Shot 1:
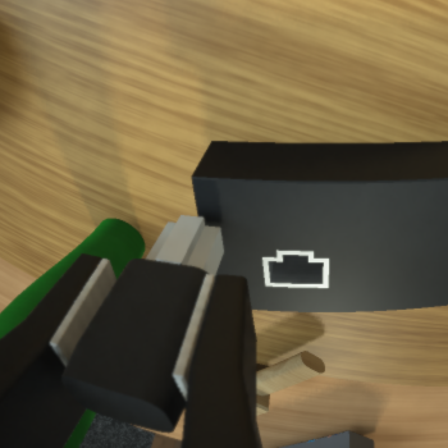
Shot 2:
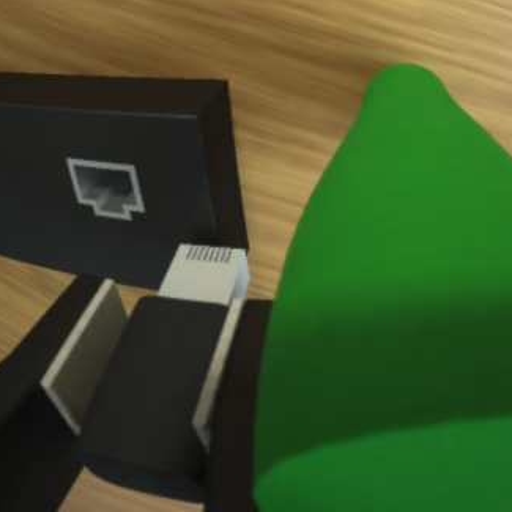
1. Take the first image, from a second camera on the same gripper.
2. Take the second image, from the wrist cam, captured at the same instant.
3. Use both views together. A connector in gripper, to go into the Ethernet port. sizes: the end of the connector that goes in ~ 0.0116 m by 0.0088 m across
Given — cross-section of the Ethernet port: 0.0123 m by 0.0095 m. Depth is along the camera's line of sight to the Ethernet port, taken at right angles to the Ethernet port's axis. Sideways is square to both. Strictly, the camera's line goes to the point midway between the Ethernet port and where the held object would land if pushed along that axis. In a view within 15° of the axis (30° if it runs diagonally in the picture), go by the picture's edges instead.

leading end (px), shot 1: [196, 236]
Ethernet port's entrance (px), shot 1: [296, 273]
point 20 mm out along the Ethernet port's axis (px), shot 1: [290, 342]
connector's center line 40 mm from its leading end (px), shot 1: [122, 392]
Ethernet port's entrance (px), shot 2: [104, 185]
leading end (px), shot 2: [215, 260]
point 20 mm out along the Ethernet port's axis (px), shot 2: [47, 250]
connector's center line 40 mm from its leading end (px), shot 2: [146, 461]
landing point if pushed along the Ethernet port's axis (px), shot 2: [219, 250]
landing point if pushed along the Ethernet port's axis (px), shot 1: [199, 228]
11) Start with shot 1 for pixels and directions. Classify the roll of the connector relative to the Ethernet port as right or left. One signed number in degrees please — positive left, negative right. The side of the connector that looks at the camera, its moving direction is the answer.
0
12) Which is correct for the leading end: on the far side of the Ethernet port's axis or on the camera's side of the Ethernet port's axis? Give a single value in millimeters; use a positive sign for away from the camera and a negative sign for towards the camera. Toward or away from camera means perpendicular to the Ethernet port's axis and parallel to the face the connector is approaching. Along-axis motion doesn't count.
-6
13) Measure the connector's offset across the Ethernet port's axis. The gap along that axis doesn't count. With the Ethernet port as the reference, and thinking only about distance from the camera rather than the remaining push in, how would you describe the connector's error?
Closer to the camera than the target
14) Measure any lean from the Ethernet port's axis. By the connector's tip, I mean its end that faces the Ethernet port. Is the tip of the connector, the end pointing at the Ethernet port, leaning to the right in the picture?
Yes
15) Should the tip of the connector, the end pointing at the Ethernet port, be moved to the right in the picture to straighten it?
No
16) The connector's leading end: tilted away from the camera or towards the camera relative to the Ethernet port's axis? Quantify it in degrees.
away, 1°
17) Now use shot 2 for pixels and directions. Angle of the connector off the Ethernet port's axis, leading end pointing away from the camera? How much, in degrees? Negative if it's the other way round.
0
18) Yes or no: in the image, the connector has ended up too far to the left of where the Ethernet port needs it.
No
